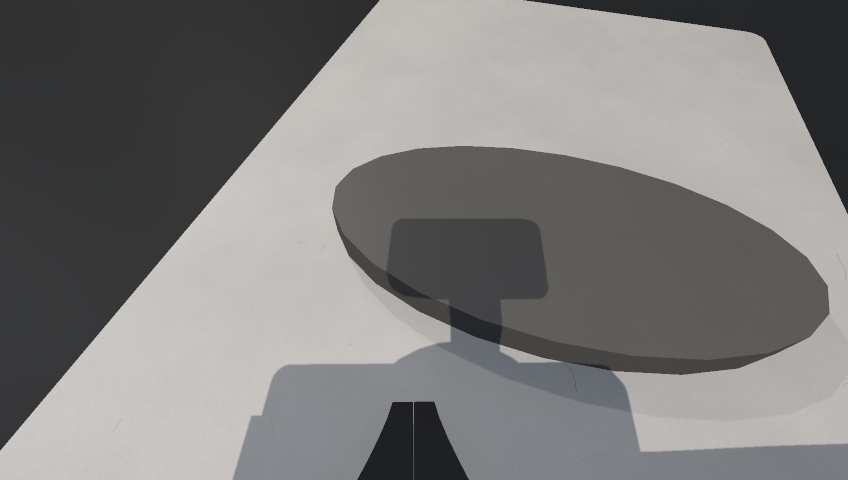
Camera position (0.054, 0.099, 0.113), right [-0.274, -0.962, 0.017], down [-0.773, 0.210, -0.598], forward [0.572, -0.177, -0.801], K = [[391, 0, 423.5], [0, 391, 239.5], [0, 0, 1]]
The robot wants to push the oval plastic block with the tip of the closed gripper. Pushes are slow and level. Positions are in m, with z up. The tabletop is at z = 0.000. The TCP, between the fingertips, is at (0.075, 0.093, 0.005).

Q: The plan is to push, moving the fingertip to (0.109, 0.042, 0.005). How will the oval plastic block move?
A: It slides along with almost no turn.
